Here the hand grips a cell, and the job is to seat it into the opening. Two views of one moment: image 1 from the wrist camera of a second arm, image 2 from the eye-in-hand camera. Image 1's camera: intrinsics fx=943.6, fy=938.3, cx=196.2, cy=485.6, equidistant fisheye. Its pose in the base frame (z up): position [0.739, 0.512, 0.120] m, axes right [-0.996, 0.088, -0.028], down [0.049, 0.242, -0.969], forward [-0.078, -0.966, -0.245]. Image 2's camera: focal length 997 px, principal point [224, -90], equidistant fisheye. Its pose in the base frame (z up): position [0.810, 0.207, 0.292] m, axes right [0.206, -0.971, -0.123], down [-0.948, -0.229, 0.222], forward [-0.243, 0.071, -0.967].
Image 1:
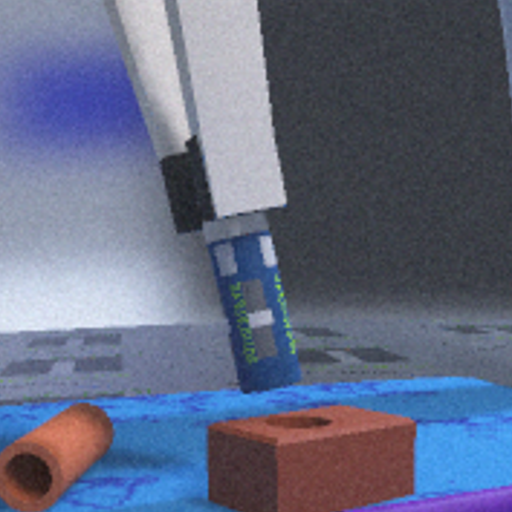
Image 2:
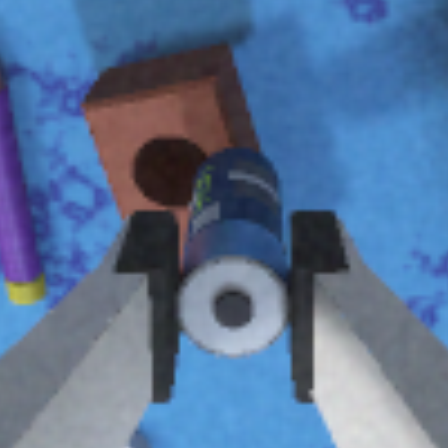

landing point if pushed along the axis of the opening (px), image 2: [241, 169]
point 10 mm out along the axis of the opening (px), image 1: [298, 391]
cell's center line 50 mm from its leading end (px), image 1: [238, 240]
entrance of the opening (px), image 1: [298, 422]
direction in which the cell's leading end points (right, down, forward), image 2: [0.02, -0.05, 1.00]
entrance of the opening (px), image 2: [172, 172]
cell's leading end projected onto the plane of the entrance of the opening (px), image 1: [272, 413]
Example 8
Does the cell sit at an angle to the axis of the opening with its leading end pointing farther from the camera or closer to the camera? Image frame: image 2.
farther
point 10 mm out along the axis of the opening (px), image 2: [165, 191]
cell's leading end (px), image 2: [237, 186]
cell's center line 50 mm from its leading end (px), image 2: [234, 265]
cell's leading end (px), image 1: [271, 386]
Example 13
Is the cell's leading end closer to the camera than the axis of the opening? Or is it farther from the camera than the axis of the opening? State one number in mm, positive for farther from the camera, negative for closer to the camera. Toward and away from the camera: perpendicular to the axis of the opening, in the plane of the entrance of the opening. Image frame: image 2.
-6.7
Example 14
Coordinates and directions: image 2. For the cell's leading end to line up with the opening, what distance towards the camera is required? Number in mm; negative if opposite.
-6.7
